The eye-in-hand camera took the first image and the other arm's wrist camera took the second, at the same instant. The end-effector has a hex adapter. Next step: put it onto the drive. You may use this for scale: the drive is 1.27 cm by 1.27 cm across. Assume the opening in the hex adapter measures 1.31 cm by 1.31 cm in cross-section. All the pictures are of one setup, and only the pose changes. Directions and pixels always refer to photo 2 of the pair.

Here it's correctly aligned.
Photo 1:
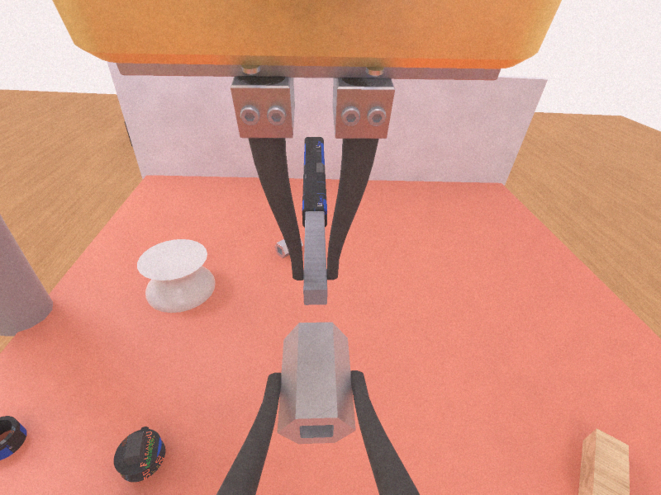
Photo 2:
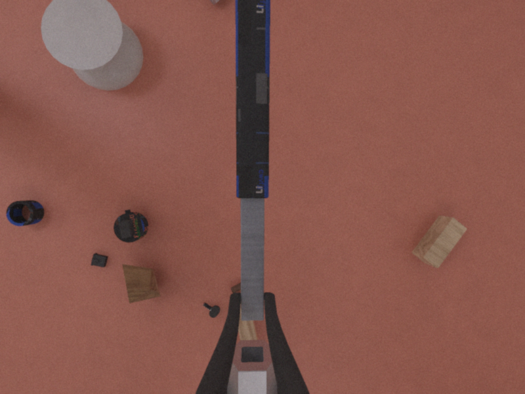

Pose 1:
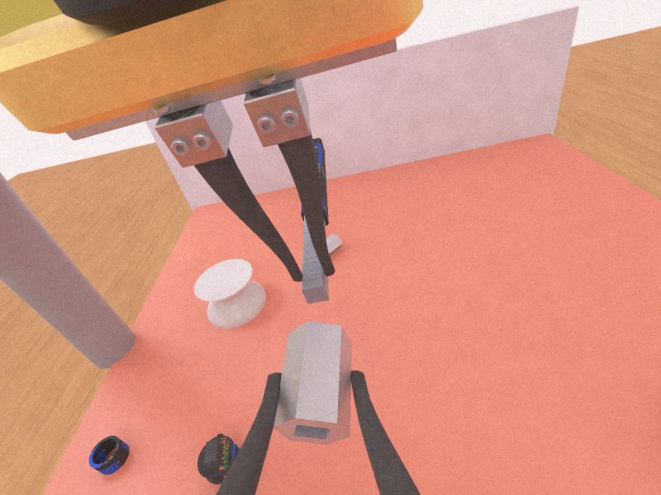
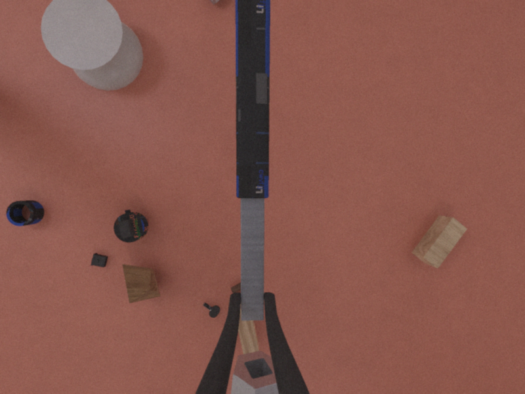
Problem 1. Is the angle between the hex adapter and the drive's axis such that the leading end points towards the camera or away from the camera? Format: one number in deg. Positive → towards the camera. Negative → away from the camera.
0

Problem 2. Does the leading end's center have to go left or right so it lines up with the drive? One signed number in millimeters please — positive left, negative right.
3.4

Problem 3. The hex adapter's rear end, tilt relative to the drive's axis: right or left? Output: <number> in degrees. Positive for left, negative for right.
6
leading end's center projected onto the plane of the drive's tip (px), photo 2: [258, 318]
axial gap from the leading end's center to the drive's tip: 30.4 mm

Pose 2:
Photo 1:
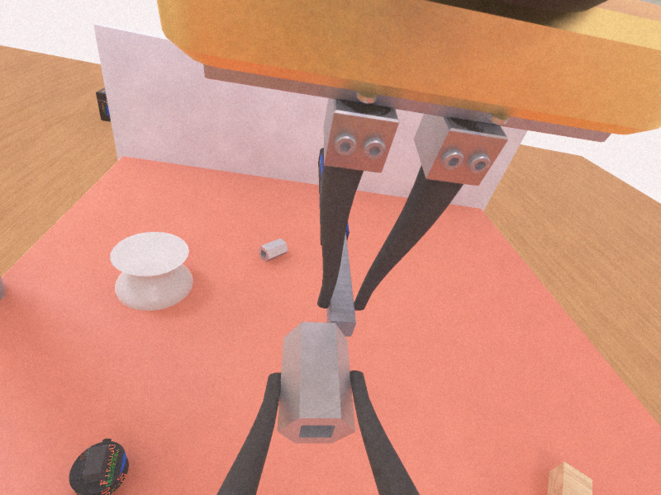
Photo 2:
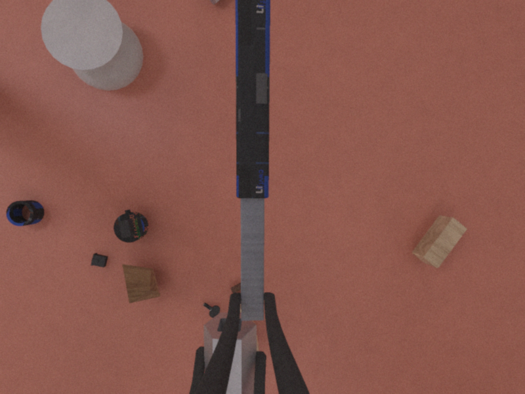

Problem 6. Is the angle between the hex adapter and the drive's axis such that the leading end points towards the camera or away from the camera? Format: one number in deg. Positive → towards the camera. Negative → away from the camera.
0

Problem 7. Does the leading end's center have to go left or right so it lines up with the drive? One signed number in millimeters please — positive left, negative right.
-12.9

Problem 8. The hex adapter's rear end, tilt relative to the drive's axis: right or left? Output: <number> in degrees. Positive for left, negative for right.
0
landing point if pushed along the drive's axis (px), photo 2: [229, 314]
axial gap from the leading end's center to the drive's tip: 6.2 mm
